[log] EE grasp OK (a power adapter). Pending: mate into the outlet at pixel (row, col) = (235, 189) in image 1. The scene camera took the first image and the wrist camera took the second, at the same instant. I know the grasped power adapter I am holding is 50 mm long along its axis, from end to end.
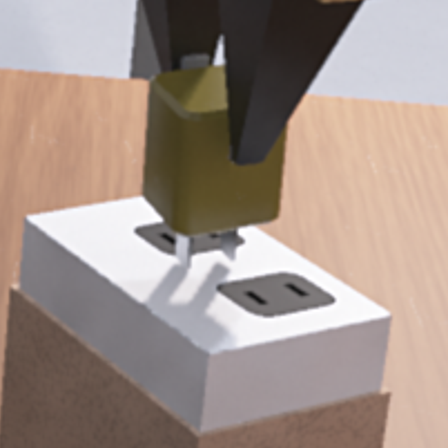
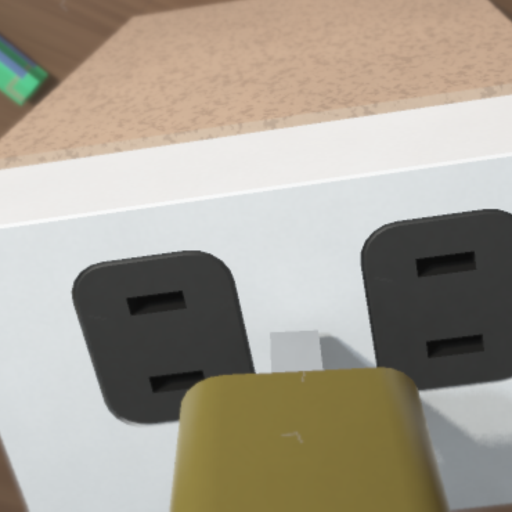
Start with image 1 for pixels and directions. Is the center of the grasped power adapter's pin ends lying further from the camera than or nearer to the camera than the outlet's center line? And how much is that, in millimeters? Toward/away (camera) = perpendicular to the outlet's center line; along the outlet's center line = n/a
nearer, 16.8 mm
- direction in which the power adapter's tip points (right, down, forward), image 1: [-0.01, 0.90, 0.44]
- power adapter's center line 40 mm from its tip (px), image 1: (216, 122)
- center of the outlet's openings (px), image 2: (167, 343)
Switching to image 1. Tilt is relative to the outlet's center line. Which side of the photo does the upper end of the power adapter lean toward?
The left.
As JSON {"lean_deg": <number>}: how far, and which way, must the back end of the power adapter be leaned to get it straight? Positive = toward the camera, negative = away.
{"lean_deg": -6}
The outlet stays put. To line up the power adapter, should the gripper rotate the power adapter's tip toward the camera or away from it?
Rotate the tip 6° toward the camera.
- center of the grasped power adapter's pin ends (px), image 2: (294, 371)
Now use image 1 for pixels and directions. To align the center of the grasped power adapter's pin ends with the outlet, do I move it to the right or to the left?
left
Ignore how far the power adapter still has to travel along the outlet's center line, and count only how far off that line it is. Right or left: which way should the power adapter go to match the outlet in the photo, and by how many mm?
Left, 4.9 mm
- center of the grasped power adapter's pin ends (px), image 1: (205, 260)
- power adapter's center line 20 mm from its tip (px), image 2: (303, 497)
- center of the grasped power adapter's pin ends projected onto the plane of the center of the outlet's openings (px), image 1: (205, 263)
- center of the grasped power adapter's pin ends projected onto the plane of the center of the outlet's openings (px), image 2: (294, 367)
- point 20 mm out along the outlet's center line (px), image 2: (133, 453)
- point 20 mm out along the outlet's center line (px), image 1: (196, 166)
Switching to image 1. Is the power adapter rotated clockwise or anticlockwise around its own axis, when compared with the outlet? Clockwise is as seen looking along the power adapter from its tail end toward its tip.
clockwise
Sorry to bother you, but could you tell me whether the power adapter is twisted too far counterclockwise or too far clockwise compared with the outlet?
Clockwise
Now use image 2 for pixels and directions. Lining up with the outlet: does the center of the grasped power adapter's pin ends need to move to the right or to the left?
left
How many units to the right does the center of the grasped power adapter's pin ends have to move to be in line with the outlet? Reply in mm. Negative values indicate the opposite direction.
-17.5
